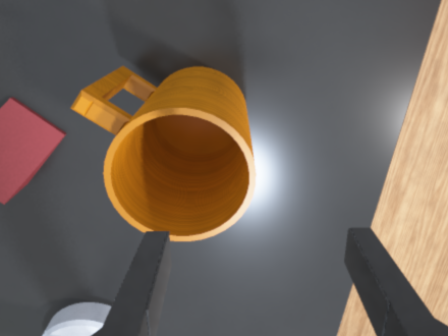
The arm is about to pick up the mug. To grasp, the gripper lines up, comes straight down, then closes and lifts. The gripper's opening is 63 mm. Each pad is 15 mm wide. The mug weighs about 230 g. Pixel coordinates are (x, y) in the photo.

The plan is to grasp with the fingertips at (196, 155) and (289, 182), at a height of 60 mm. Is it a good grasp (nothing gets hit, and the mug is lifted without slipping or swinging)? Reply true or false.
true
